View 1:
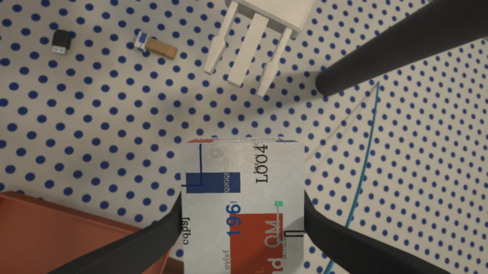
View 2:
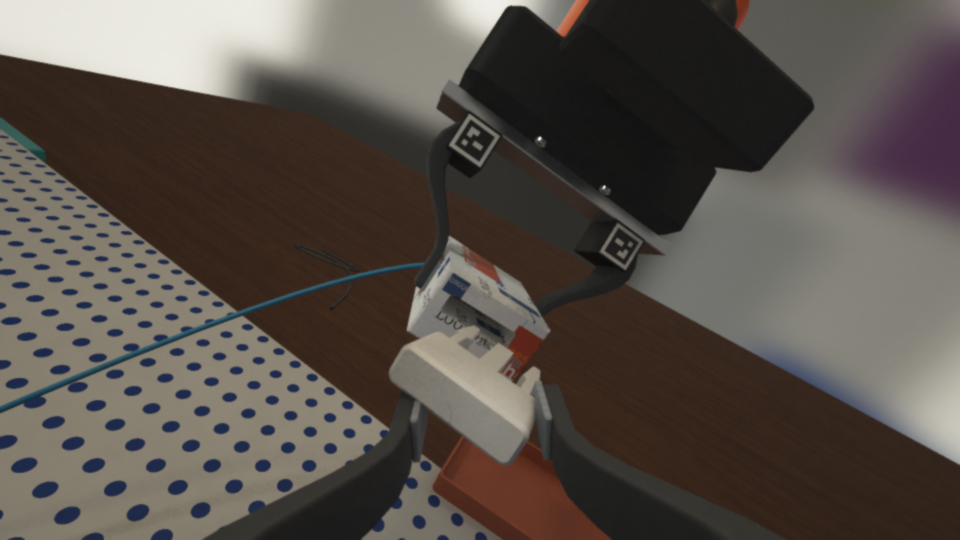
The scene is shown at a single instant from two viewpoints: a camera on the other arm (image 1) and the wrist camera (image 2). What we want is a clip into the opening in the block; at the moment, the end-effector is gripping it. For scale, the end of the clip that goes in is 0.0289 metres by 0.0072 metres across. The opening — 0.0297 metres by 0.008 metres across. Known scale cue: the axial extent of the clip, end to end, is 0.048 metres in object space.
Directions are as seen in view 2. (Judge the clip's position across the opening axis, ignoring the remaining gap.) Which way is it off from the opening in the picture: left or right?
Right
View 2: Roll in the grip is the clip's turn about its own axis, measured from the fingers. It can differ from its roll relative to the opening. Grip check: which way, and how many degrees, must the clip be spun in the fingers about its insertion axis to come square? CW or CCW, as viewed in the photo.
CCW 33°
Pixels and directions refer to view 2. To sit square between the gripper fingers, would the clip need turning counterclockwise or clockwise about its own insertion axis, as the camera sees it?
Counterclockwise
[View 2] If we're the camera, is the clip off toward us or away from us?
away from us
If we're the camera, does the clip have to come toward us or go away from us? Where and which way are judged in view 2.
toward us
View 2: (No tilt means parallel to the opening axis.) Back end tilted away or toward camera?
toward
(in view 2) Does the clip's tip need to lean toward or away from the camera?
It needs to lean toward the camera.
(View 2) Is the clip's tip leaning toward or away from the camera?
It's leaning away from the camera.
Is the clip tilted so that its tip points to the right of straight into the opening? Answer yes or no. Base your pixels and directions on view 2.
yes
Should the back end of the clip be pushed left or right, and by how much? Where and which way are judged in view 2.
Right, 16°
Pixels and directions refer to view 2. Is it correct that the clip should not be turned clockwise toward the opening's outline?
No
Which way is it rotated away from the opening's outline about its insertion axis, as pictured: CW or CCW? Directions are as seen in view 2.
CCW
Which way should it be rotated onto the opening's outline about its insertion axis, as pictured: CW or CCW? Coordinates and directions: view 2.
CW
